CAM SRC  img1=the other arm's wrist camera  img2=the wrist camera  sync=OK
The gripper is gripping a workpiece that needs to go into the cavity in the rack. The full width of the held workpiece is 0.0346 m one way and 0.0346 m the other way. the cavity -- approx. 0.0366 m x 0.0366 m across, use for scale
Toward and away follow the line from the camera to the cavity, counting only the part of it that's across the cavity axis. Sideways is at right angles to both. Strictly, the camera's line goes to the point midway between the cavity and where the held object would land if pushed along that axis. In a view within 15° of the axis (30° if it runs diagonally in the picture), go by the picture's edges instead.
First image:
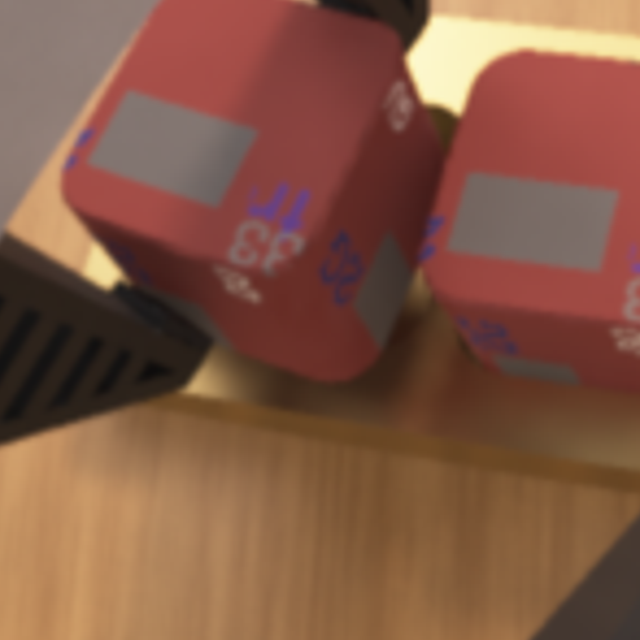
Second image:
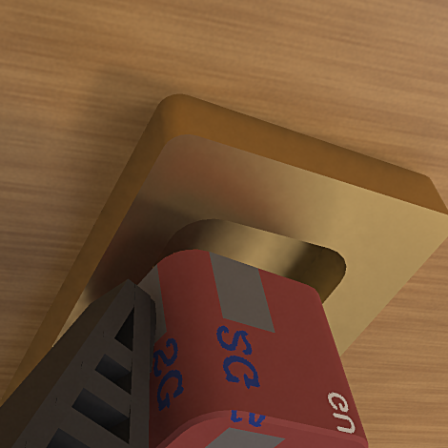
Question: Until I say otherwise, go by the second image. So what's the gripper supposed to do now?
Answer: Swing the workpiece's back end 3.6° toward the viewer, pivoting on its leading end. Twist it 8.2° anticlockwise, as seen from its back end. Move the workpiece 6.1 mm to the right and 2.8 mm away from the viewer. Then push it straight in.

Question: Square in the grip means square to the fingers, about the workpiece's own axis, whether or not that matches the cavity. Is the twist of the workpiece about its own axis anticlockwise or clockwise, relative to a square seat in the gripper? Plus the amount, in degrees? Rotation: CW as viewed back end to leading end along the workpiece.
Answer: 14.8° anticlockwise
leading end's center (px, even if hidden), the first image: (300, 238)
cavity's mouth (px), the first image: (323, 212)
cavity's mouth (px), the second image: (232, 299)
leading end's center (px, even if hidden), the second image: (203, 322)
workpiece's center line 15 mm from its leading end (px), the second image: (217, 395)
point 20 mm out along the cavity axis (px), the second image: (251, 389)
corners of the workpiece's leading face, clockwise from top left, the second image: (178, 241), (328, 292), (222, 386), (77, 352)
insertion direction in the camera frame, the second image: [-0.15, -0.63, 0.76]
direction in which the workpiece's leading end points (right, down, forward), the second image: [-0.17, -0.67, 0.72]
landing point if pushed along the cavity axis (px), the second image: (198, 296)
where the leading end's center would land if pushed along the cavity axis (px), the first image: (316, 258)

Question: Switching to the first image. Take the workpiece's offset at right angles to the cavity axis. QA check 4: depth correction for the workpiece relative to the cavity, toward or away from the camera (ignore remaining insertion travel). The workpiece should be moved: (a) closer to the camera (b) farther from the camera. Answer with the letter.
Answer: b

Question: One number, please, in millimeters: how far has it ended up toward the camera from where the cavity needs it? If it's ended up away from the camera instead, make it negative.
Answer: +5.1 mm
